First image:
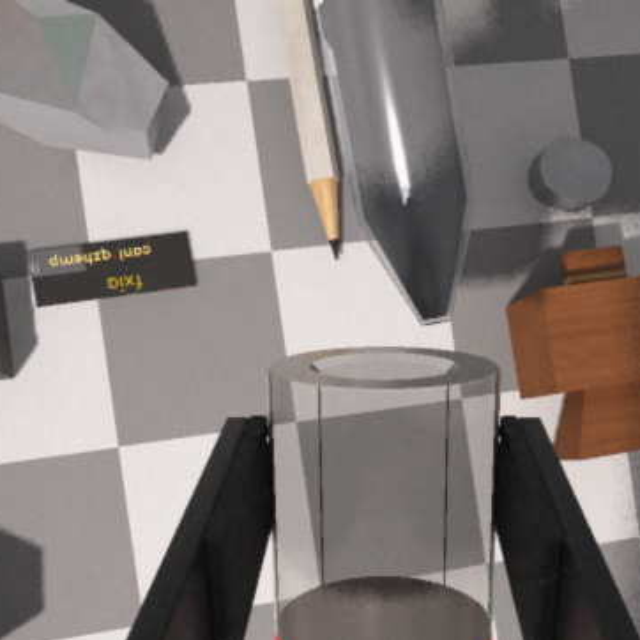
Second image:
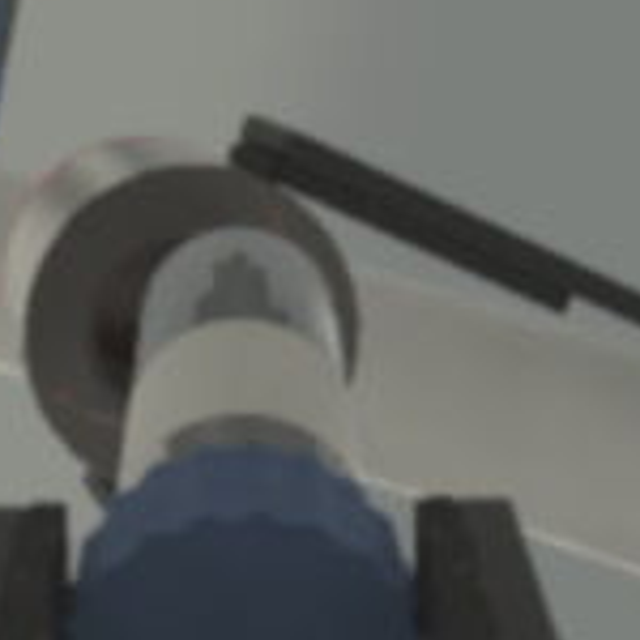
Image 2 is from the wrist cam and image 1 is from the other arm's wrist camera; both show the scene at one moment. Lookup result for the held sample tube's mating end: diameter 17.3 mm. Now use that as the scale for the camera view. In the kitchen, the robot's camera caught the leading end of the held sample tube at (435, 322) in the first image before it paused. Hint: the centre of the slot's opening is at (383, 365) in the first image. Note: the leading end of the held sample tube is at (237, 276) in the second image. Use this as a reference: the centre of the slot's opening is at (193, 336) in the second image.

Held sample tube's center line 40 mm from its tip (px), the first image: (384, 34)
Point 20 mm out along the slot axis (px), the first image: (383, 225)
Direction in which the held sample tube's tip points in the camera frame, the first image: [0.19, 0.97, 0.17]
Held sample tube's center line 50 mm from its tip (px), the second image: (240, 451)
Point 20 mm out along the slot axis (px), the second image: (222, 369)
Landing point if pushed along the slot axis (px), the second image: (228, 268)
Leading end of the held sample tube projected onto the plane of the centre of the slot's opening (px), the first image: (435, 365)

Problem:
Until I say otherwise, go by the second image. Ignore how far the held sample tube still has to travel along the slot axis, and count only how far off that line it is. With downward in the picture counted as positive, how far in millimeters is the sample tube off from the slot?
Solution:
-6.7 mm

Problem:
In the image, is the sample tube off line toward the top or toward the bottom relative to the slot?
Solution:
Toward the top

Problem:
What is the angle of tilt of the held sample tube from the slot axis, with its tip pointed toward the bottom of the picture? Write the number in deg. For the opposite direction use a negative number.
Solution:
-8

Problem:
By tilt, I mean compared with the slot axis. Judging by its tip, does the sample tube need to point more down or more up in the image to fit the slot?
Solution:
down

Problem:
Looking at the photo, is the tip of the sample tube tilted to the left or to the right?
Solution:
To the right.

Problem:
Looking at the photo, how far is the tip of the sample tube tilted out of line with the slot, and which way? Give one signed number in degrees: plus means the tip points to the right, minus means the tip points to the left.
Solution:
8°

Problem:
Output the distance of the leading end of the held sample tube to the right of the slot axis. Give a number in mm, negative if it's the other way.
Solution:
+3.5

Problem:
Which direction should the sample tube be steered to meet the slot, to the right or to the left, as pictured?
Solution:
It should be steered to the left.
